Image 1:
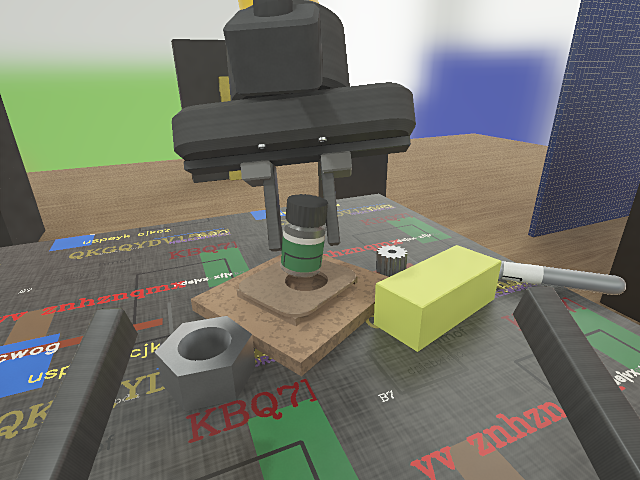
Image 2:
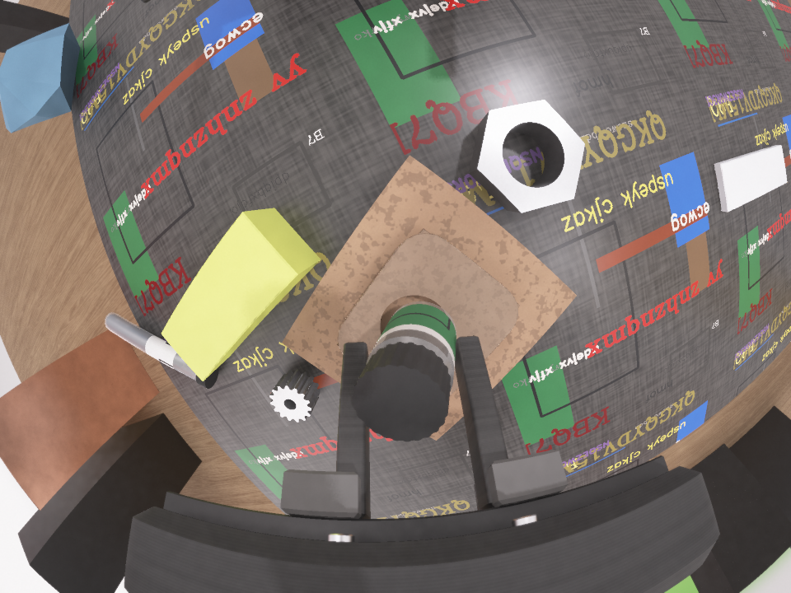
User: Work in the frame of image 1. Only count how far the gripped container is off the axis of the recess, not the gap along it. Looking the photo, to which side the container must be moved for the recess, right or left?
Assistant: Right
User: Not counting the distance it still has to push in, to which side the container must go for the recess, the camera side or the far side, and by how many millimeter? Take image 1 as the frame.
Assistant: To the far side, 2.0 mm.
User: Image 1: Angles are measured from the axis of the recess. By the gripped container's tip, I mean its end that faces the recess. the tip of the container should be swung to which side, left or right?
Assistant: right
